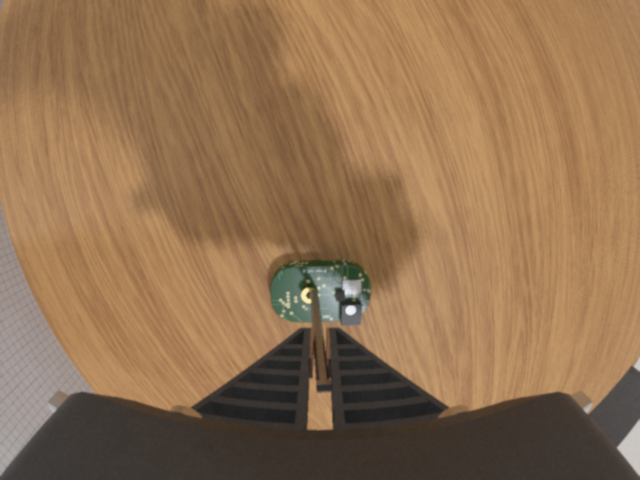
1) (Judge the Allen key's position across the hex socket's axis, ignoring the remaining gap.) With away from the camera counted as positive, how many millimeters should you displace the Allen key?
1 mm
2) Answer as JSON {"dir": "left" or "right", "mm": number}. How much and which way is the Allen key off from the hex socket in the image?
{"dir": "right", "mm": 2}
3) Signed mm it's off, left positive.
-2 mm
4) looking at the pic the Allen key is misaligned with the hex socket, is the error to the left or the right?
to the right
